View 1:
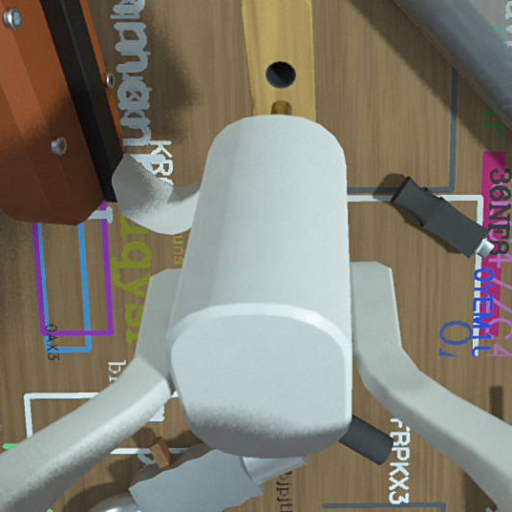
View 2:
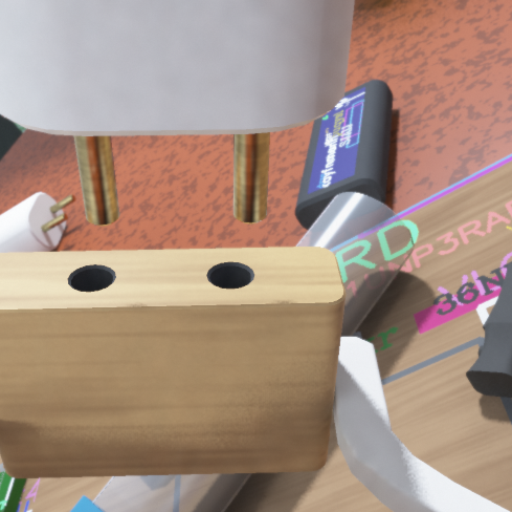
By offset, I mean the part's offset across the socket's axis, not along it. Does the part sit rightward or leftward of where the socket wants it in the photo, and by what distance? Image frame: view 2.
Rightward, 3 mm
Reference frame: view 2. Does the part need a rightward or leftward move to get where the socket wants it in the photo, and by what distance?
Leftward, 3 mm
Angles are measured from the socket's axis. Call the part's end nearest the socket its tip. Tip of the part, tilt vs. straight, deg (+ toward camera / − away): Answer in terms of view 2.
-2.0°
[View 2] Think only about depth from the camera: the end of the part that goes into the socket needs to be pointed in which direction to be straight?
Toward the camera
